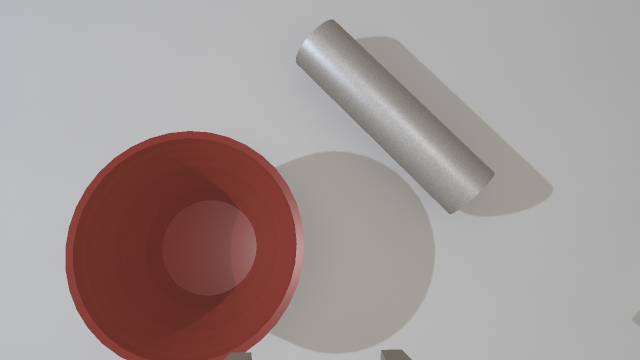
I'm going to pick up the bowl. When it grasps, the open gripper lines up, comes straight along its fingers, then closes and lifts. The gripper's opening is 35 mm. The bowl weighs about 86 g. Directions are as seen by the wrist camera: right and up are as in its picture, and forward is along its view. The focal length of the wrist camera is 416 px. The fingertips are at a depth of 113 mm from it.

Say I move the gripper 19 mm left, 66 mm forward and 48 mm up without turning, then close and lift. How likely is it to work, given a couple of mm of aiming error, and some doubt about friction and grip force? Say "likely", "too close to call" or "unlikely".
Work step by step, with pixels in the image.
Open fingertips: (233, 181) and (314, 180)
Their height above the table: 65 mm
Way in: clear.
Between the pads: nothing. They close 18 mm short of it.
Answer: unlikely
